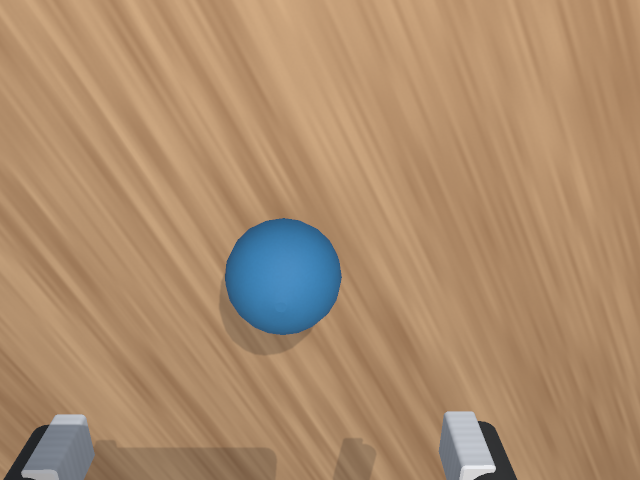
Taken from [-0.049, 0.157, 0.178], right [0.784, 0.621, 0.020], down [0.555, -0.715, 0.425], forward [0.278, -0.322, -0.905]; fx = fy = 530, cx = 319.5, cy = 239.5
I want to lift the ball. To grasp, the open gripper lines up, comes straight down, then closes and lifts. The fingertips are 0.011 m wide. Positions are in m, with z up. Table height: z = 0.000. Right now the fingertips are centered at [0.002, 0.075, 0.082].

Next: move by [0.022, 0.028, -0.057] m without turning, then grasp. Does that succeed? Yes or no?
No

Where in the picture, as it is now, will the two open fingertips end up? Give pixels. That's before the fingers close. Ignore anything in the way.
[256, 284] and [508, 283]
